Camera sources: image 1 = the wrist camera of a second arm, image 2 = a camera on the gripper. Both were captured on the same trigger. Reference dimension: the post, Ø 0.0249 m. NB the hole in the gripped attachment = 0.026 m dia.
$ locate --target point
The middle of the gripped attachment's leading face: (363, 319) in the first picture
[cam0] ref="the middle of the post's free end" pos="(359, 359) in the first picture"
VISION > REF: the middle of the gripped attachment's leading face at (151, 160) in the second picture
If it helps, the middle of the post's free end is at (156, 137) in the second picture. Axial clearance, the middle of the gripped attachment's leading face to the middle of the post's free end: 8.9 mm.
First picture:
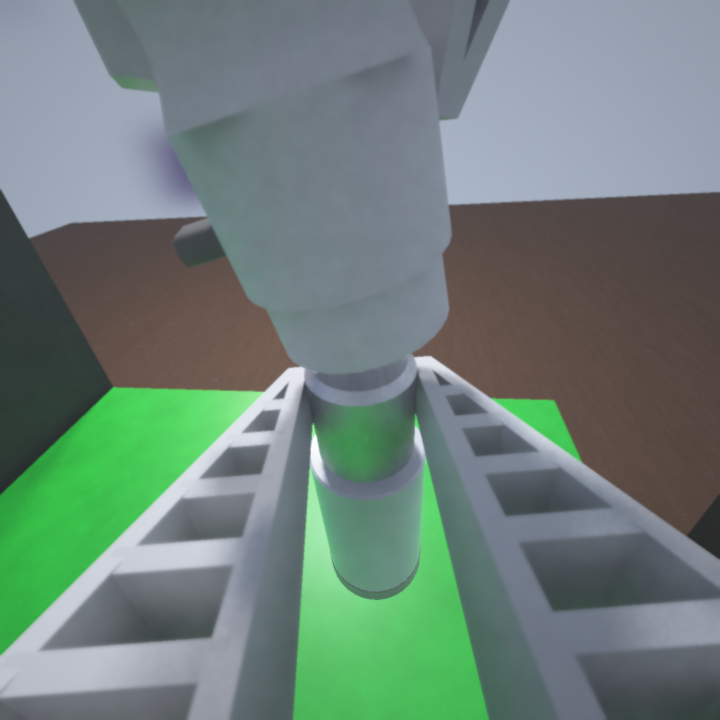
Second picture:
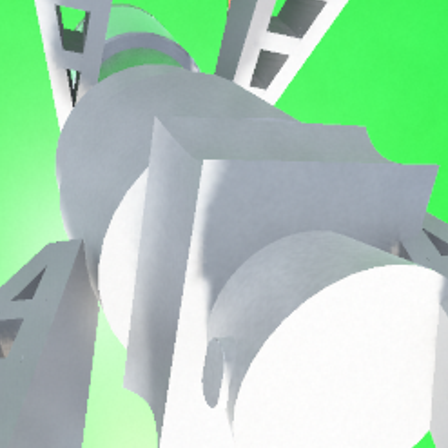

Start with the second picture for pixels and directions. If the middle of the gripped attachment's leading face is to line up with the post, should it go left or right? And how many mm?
right, 2.4 mm

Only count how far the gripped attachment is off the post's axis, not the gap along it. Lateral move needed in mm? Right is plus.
2.4 mm

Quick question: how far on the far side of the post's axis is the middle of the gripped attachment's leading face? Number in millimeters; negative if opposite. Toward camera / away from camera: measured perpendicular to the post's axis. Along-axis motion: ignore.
0.7

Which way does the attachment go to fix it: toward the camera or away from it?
Toward the camera, 0.7 mm.

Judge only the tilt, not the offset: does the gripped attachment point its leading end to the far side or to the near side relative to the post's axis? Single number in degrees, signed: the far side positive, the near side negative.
-6

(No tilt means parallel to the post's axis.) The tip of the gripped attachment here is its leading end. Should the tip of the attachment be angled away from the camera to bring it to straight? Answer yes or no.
yes

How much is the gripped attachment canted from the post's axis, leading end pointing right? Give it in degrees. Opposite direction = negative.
-9

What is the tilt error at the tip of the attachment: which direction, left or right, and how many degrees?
Left, 9°
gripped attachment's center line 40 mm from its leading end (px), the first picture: (295, 88)
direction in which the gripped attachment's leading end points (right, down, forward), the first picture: [0.26, 0.76, 0.60]
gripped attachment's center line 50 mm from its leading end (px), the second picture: (278, 298)
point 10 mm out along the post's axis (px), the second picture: (163, 153)
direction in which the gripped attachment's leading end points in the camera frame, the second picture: [-0.39, -0.43, 0.82]
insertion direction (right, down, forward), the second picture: [-0.21, -0.42, 0.88]
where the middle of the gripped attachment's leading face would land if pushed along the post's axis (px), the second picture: (146, 145)
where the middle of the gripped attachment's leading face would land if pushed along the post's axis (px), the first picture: (366, 354)
